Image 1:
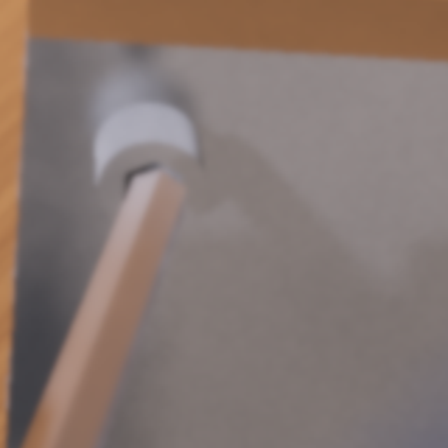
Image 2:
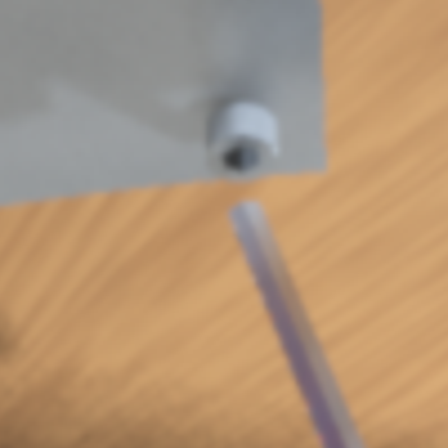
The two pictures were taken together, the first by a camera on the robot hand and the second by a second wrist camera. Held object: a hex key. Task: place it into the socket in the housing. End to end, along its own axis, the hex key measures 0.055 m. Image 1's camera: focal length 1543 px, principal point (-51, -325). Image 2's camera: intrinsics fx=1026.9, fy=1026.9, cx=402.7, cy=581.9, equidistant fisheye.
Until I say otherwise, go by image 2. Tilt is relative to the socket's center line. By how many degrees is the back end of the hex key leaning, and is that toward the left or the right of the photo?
16°, toward the right.

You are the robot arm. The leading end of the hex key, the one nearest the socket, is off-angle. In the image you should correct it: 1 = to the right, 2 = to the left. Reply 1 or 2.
1

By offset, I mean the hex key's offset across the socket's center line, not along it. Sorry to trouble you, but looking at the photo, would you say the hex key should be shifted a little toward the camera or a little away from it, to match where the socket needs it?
toward

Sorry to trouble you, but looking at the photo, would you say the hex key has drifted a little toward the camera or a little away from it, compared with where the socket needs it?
away

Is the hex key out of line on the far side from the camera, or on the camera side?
On the far side from the camera, 3.5 mm.
